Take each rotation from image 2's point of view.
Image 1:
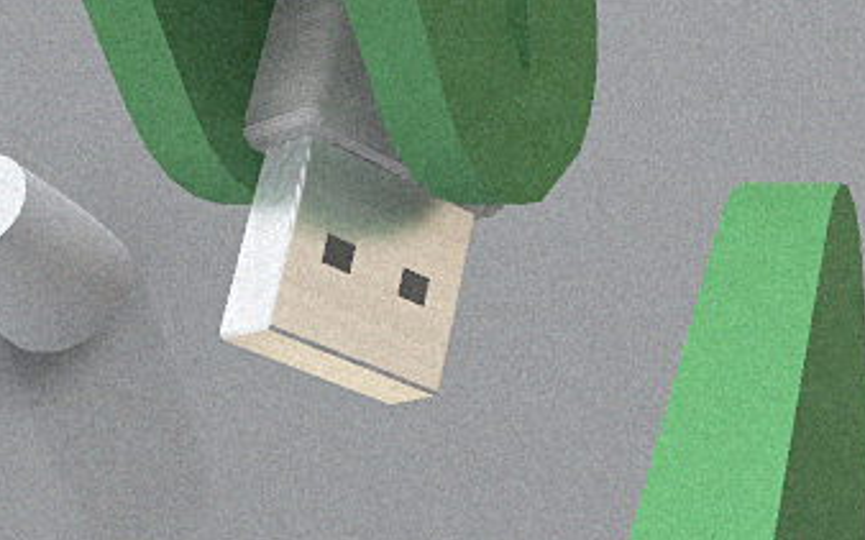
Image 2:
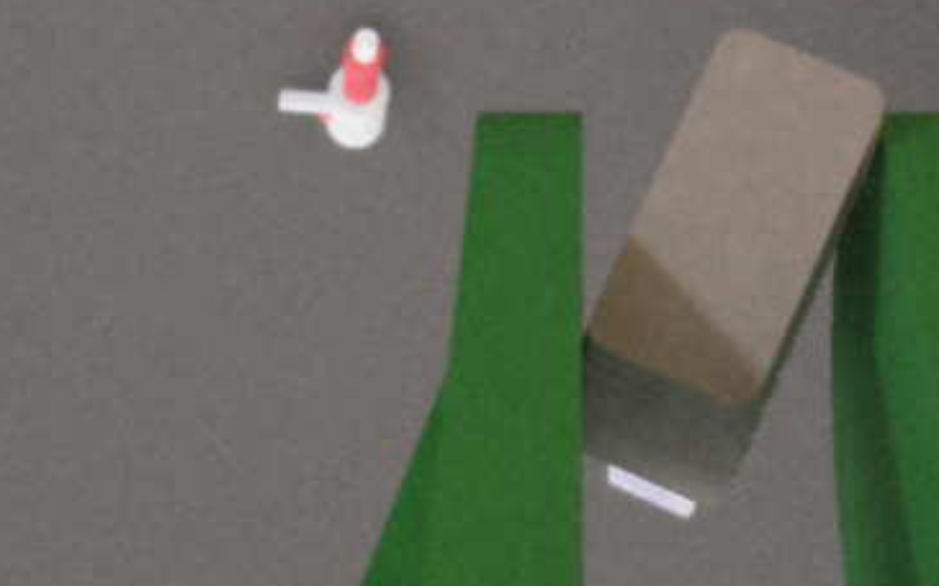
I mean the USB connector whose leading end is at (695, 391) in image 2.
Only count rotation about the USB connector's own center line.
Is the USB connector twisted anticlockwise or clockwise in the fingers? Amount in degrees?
Clockwise, 24°
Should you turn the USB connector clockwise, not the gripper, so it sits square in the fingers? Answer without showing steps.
No
